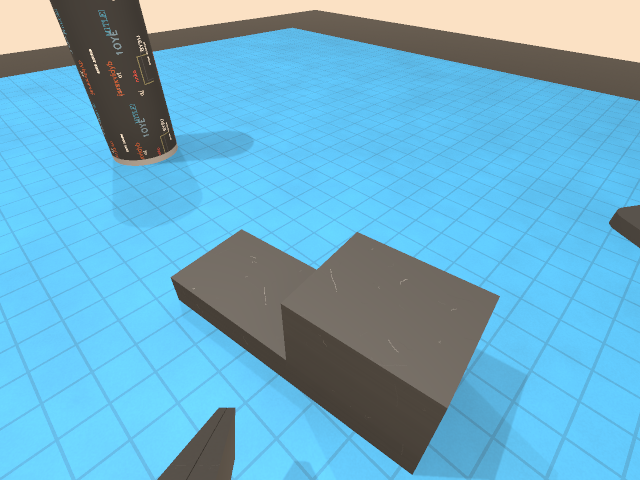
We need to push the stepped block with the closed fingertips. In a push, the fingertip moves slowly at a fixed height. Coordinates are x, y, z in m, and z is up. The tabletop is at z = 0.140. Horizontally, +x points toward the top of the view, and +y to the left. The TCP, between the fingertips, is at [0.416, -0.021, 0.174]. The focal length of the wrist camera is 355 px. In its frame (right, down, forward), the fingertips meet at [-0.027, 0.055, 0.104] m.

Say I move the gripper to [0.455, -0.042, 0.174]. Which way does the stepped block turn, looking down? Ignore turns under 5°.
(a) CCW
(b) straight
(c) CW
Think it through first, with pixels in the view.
The push goes from [228, 430] to [304, 321].
In the view, it goes mostly up.
The center of mass is at [339, 326]. Projected to the push's height, it's at [340, 305].
The push's line passes left of the center of mass.
Pushing up, left of the center of mass, turns it clockwise.
Answer: c

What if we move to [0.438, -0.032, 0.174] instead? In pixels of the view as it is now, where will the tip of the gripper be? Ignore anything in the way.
[273, 364]
